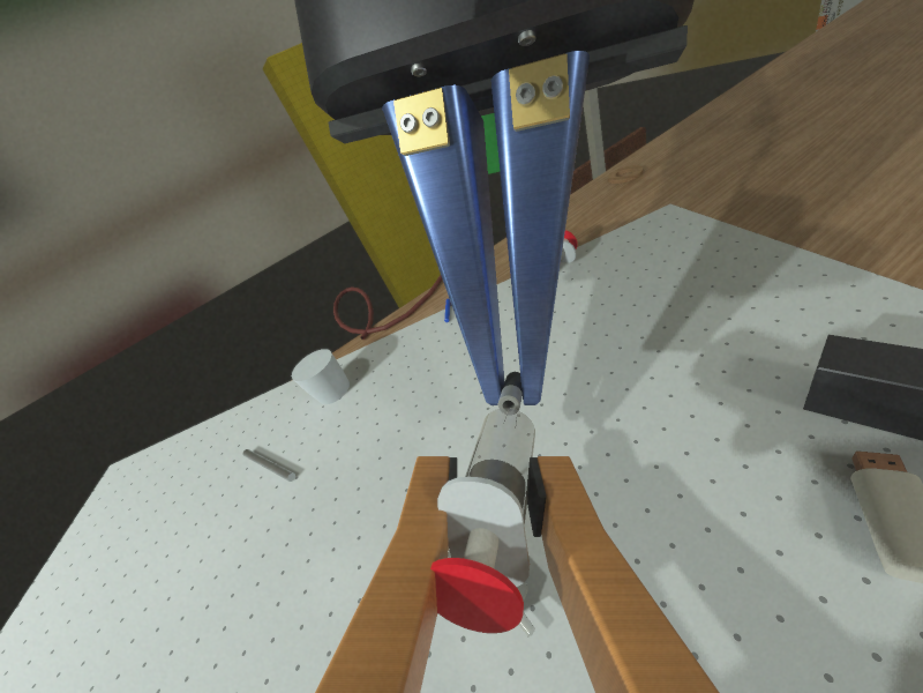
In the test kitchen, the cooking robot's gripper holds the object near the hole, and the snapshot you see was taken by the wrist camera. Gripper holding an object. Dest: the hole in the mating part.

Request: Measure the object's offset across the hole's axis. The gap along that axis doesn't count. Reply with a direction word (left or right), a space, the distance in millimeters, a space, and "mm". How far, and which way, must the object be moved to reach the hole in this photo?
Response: left 2.0 mm
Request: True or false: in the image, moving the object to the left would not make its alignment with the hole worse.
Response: True
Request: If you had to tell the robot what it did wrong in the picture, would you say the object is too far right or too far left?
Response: I'd say it's too far right.
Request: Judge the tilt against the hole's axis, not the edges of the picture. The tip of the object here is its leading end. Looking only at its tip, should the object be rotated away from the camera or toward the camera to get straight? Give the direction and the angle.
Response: Away from the camera, 5.4°
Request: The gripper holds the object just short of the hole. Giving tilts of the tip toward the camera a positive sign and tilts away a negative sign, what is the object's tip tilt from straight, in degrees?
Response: +5.4°
